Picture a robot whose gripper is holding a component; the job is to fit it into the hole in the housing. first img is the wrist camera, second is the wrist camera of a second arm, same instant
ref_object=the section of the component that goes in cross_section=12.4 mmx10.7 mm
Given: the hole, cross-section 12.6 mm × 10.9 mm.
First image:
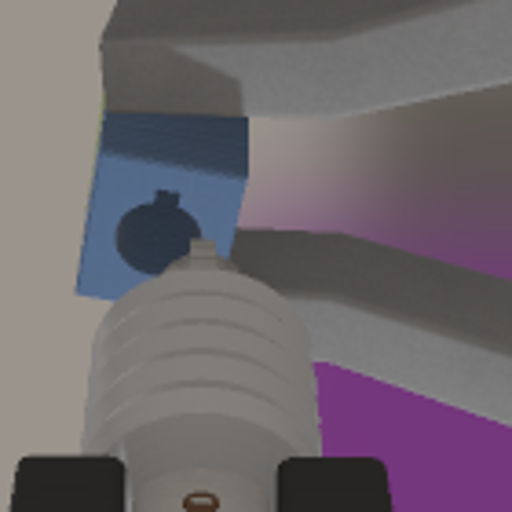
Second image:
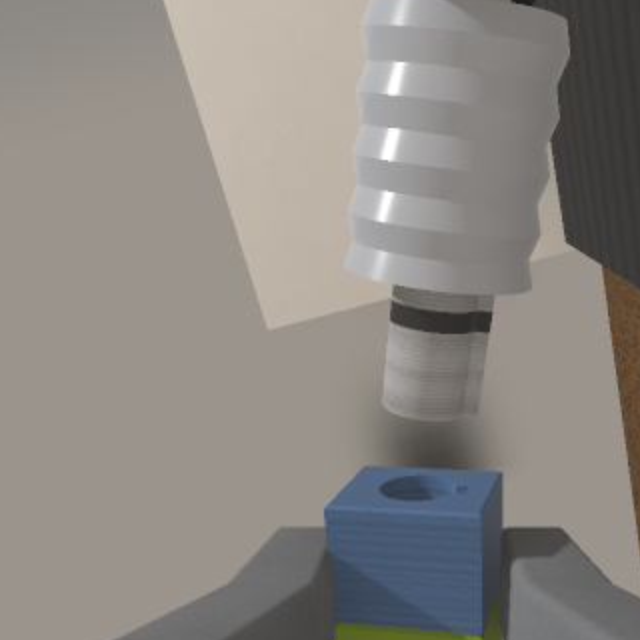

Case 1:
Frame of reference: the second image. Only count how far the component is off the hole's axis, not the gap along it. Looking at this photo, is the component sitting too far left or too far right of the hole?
It's sitting too far right.
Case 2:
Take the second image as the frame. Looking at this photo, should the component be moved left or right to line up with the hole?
It should be moved left.
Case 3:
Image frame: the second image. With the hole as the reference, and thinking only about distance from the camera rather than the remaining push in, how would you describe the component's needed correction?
Further from the camera
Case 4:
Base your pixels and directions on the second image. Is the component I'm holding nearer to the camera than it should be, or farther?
It's nearer than it should be.
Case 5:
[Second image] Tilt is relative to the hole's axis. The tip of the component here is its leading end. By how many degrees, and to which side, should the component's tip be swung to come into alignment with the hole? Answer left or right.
8 degrees, right
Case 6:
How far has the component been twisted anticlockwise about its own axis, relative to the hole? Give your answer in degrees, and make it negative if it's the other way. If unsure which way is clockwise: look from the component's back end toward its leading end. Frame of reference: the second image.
+11
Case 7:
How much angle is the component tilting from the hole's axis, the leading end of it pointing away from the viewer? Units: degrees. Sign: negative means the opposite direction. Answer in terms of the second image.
+2
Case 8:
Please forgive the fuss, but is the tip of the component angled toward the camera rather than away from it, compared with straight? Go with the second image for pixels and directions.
No
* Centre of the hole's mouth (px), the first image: [158, 239]
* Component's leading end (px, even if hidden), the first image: [202, 291]
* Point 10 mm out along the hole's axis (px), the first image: [154, 287]
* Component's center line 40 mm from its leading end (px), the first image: [201, 481]
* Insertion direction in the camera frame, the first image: [0.03, -0.70, 0.71]
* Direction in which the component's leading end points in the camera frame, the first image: [0.01, -0.59, 0.81]
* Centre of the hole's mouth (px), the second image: [417, 487]
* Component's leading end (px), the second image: [422, 408]
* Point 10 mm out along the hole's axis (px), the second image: [414, 418]
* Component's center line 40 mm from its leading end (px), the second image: [464, 54]
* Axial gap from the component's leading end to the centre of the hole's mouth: 12.7 mm
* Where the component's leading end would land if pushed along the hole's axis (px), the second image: [426, 501]
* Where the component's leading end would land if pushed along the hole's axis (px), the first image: [205, 230]
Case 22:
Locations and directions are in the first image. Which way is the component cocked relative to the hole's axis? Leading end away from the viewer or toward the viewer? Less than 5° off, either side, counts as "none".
Away
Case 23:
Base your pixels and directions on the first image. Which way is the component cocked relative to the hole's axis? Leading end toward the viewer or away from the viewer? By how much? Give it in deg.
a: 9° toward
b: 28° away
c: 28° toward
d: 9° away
d
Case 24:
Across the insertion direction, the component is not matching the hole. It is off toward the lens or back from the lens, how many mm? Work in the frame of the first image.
Toward the lens, 1.8 mm.
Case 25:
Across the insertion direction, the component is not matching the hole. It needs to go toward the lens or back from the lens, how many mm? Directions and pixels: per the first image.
Back from the lens, 1.8 mm.
